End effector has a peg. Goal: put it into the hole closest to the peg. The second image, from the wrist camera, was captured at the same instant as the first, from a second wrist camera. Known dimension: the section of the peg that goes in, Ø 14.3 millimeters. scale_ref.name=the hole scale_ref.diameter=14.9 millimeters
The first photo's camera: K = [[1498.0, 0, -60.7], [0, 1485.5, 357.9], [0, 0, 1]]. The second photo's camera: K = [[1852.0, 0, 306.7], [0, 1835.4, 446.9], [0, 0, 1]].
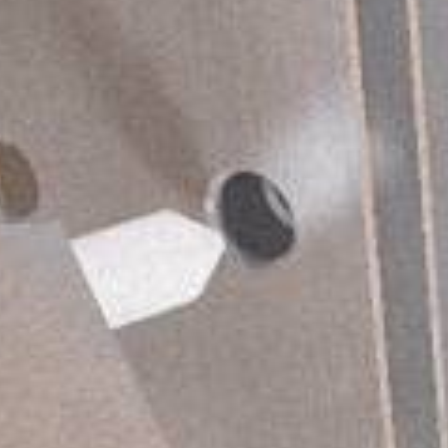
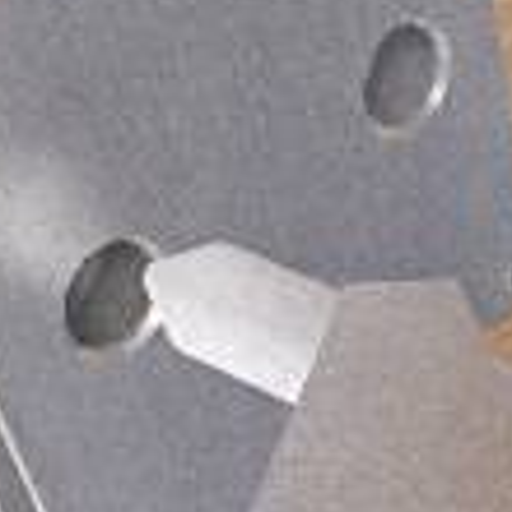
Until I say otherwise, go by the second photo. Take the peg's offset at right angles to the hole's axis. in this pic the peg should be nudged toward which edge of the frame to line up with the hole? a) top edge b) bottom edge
b
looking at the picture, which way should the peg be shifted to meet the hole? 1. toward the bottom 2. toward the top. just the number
1
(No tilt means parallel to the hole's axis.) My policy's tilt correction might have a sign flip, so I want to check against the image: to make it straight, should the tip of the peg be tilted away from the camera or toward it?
The tip should be tilted away from the camera.
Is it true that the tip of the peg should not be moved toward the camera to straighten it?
Yes
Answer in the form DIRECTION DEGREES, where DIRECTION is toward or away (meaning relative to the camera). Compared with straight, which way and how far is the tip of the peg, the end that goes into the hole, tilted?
toward 9
